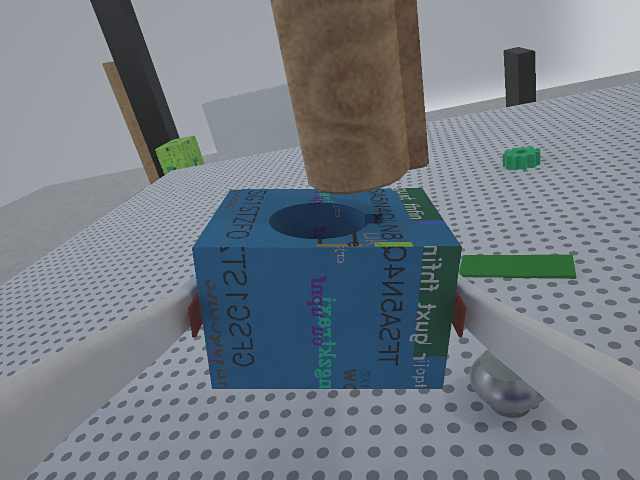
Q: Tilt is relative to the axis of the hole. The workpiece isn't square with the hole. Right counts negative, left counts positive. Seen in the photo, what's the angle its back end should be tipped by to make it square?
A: -10°
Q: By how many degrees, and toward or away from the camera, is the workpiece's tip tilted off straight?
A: 3 degrees, away from the camera.
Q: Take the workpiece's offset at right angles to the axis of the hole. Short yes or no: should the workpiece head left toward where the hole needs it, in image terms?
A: Yes
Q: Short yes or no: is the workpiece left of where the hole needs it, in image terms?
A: No
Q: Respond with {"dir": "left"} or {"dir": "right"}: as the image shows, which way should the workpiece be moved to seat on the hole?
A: {"dir": "left"}
